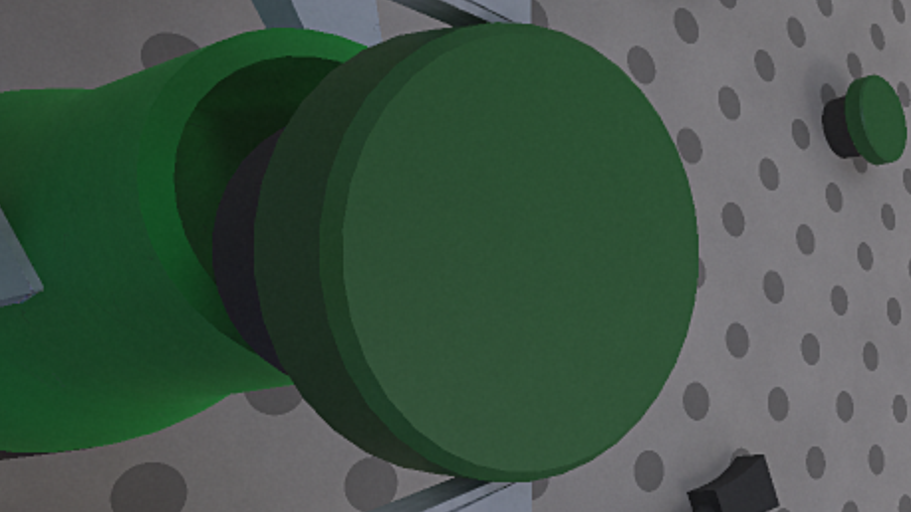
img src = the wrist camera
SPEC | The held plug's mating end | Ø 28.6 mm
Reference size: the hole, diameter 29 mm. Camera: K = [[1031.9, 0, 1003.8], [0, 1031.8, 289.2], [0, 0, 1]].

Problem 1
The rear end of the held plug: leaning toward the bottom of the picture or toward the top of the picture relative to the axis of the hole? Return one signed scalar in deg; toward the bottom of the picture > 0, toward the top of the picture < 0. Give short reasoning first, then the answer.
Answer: Leading end at (364, 252)
20 mm back along its center line: (512, 253)
If it were straight, that would be at (510, 219)
The difference has a component of 33.7 px toward the bottom of the picture
At about 11.26 px/mm, that's 33.7 / 11.26 = 3.0 mm
Its rear end leans asin(3.0 / 20) = 9° that way, so its leading end points toward the top of the picture
So: 9
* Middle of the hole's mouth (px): (340, 202)
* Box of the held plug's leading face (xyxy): [213, 112, 482, 390]
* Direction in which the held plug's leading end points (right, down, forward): [-0.92, -0.02, 0.40]
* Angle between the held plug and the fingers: 67 degrees
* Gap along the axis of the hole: 2.6 mm
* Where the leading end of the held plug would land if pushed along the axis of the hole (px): (347, 256)
